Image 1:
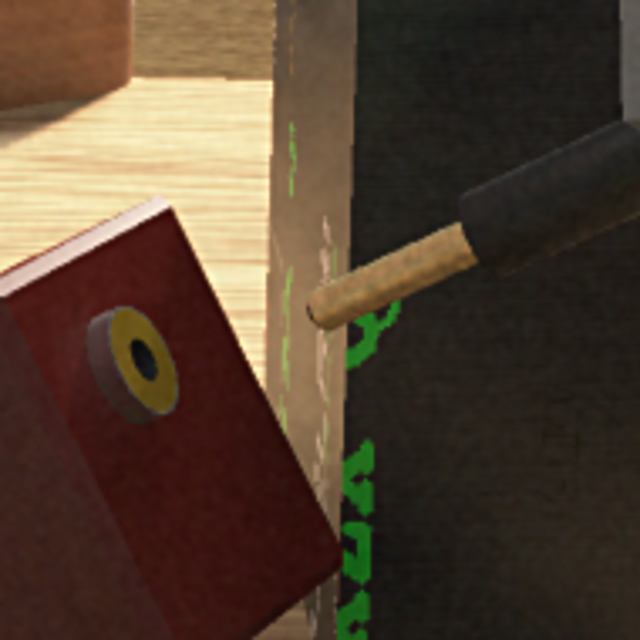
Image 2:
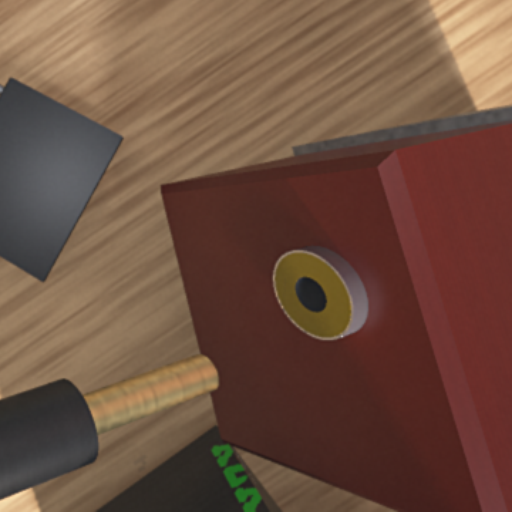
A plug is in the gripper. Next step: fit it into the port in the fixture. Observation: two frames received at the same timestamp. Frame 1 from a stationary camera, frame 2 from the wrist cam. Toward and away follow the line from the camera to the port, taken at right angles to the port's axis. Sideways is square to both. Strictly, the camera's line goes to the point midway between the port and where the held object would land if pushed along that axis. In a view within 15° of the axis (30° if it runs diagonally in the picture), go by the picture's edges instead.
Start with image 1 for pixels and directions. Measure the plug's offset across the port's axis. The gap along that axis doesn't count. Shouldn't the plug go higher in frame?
Yes
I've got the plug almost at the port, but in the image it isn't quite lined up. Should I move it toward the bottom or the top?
top
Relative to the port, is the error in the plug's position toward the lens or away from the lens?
Away from the lens
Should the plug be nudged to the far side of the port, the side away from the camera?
No
